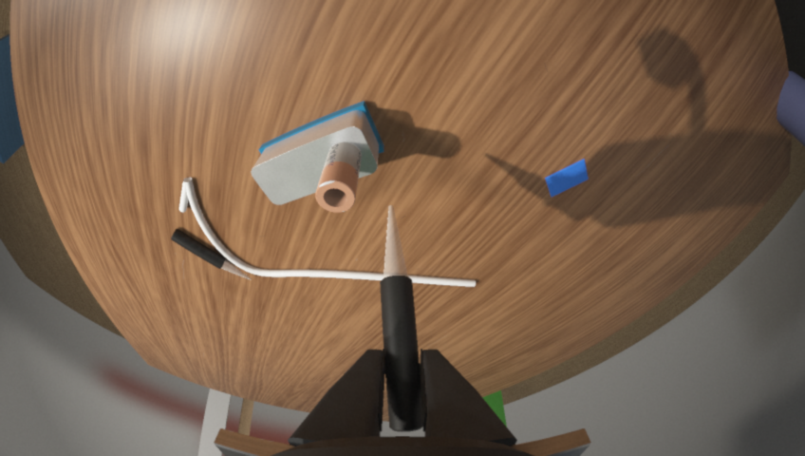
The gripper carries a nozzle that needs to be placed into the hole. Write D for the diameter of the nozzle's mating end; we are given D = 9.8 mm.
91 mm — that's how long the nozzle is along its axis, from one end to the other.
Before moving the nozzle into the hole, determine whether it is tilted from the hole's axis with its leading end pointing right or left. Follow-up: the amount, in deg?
6° left
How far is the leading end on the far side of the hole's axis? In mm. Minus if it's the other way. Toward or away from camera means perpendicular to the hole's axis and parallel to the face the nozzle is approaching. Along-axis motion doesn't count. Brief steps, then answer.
Leading end at (391, 206), hole at (335, 197)
Gap along the axis ≈ 0.5 mm
Pushed straight in, it lands at (391, 205)
Its miss has a component of 1.7 px to the far side
Scale that way ≈ 1.76 px/mm
Offset = 1.7 / 1.76 = 1.0 mm
Answer: +1.0
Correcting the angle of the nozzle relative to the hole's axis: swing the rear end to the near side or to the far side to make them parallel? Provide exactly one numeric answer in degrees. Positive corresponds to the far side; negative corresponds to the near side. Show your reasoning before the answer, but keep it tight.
If it were straight, the nozzle would be seen about 41° from end-on
It's seen about 61° from end-on
Its rear end leans 61 - 41 = 20° to the far side, so its leading end points to the near side
Answer: -20
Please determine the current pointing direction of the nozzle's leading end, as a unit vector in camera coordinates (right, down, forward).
[-0.07, -0.90, 0.42]
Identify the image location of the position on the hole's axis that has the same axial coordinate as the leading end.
(335, 198)
